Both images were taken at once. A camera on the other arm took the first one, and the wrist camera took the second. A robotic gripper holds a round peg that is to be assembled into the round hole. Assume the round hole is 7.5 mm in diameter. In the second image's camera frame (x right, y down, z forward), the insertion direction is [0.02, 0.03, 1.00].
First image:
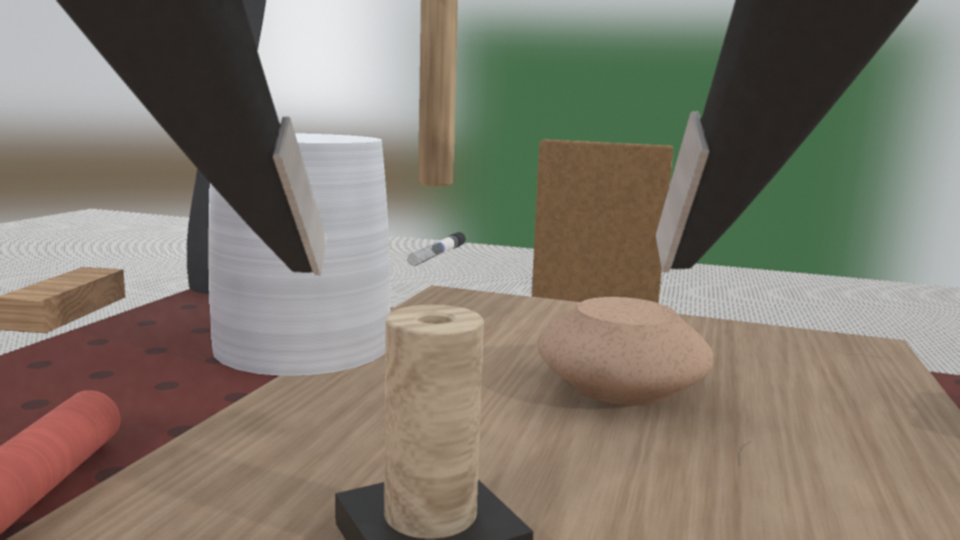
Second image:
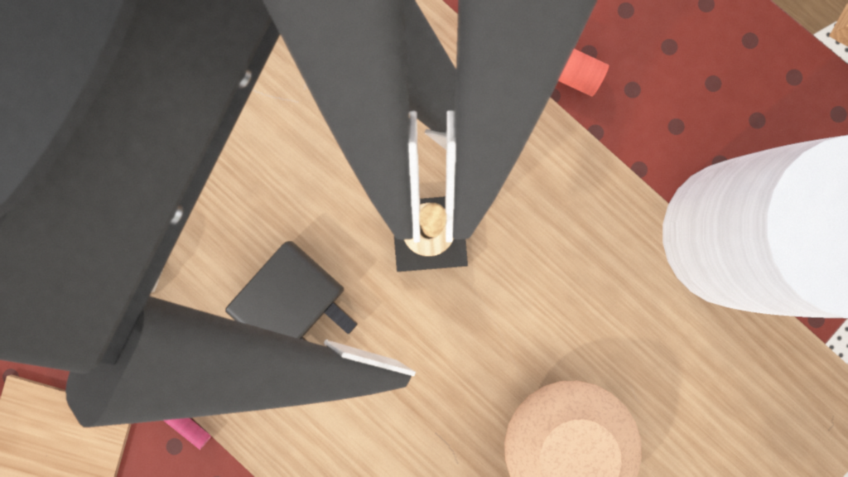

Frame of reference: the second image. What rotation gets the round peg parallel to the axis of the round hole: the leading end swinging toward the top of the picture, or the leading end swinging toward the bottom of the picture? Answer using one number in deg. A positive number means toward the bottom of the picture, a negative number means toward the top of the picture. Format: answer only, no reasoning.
0.0
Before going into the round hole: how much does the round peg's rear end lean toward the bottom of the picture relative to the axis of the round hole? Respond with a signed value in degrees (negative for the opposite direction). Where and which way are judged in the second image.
0.0
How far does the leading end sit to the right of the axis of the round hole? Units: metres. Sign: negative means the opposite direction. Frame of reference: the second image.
0.0017
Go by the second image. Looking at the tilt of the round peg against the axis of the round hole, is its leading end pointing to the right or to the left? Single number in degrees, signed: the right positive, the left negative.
0.0
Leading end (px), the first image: x=435, y=184
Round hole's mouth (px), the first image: x=434, y=317
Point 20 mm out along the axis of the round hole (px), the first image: x=437, y=224
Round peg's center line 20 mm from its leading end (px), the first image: x=437, y=83
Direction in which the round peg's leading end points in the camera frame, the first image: [-0.03, 0.97, 0.23]
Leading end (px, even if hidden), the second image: x=432, y=226
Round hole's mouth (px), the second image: x=428, y=229
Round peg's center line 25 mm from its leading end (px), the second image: x=432, y=222
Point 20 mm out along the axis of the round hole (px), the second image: x=428, y=227
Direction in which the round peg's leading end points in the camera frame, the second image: [0.02, 0.03, 1.00]
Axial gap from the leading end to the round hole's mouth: 0.0279 m
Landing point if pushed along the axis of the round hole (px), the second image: x=433, y=229
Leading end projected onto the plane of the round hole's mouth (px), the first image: x=432, y=315
